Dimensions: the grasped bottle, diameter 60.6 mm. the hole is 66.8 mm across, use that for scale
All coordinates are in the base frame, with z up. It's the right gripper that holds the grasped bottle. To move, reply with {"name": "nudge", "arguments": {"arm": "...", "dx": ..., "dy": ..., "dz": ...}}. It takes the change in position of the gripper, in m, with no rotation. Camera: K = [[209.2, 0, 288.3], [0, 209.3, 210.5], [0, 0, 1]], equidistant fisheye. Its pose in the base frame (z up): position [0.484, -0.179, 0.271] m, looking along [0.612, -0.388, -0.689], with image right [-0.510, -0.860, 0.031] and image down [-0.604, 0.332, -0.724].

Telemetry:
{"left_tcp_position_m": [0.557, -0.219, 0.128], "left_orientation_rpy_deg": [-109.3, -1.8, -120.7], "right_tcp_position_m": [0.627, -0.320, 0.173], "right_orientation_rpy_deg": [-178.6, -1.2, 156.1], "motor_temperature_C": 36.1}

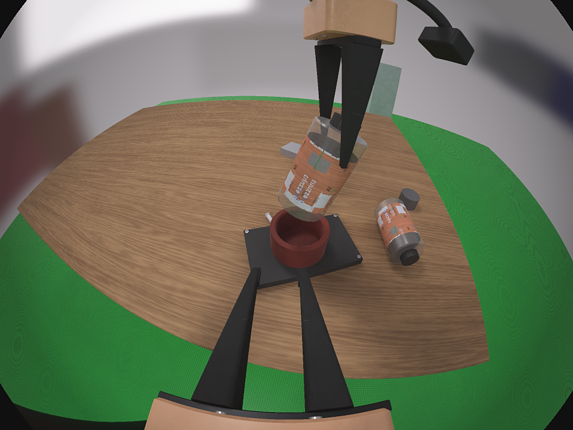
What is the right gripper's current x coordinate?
0.627 m
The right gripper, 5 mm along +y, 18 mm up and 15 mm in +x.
{"name": "nudge", "arguments": {"arm": "right", "dx": 0.015, "dy": 0.005, "dz": 0.018}}
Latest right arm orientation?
[-178.6, -1.2, 156.1]
